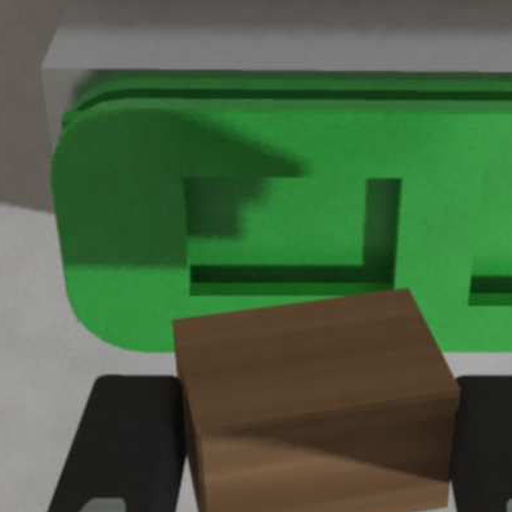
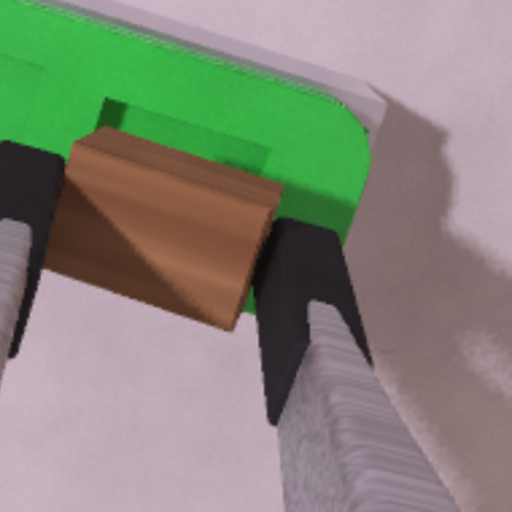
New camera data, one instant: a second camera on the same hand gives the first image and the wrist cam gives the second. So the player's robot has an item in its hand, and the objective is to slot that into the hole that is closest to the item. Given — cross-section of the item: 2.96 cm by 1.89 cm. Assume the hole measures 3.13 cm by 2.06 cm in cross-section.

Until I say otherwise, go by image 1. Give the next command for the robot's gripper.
Tilt the item's back end 11.9 degrees left, pivoting on its leading end. Move the item 0.9 mm to the near side. Then guide it straight in.
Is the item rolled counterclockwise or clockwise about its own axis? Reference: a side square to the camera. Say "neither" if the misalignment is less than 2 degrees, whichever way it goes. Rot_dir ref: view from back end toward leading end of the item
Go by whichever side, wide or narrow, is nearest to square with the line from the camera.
clockwise
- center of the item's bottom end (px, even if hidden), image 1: [292, 360]
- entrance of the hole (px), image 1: [292, 238]
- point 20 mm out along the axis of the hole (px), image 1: [292, 320]
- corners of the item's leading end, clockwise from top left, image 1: [175, 319], [403, 289], [396, 395], [185, 428]
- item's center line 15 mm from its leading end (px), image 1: [319, 439]
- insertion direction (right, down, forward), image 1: [-0.03, -0.60, 0.80]
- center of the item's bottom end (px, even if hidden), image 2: [177, 210]
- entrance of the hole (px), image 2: [171, 176]
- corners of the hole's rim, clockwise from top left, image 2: [104, 96], [271, 148], [236, 253], [70, 204]
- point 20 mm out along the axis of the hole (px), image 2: [174, 204]
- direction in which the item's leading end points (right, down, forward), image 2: [0.11, -0.10, 0.99]
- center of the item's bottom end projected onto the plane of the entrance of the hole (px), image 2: [173, 171]
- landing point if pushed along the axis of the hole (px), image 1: [291, 244]
